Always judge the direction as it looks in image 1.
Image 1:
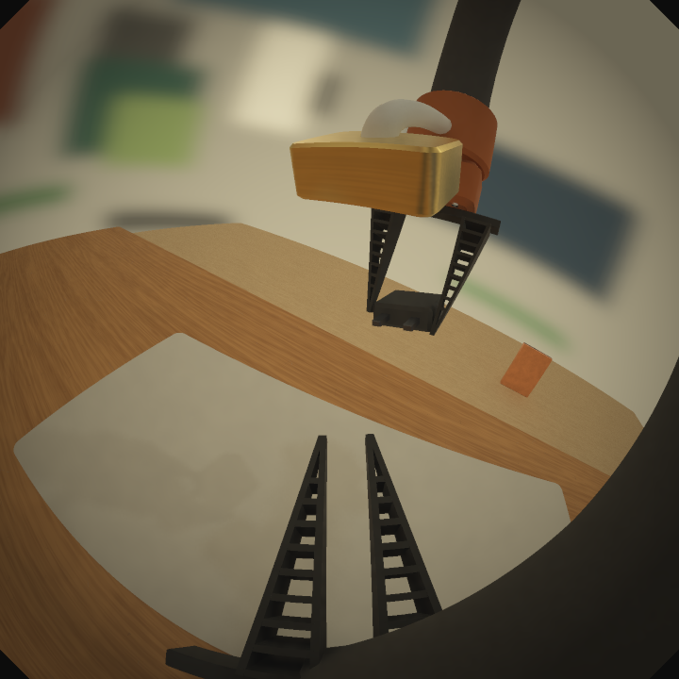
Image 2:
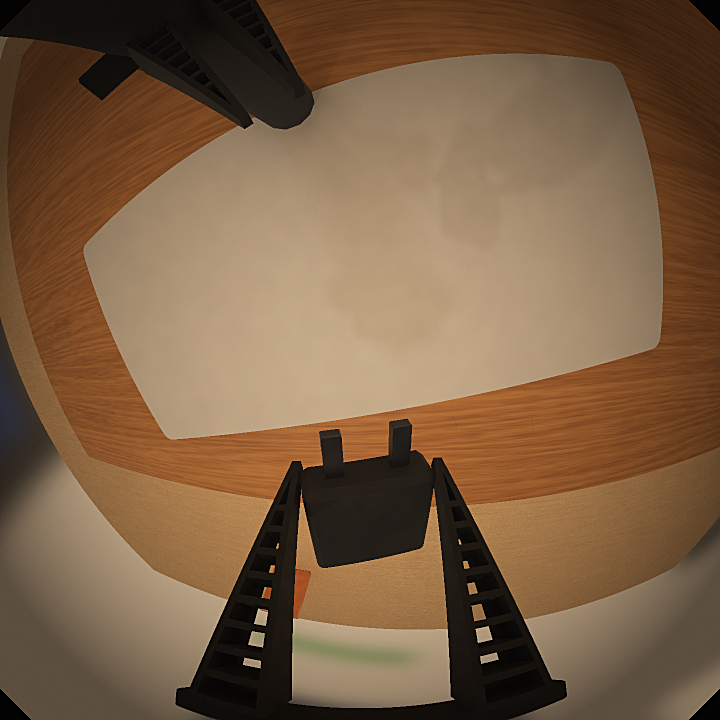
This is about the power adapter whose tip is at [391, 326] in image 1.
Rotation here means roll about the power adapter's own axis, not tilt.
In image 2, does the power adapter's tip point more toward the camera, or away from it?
Toward
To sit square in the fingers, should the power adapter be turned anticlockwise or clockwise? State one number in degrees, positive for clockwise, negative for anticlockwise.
13
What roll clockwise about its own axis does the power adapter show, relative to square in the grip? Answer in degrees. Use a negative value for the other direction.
-13
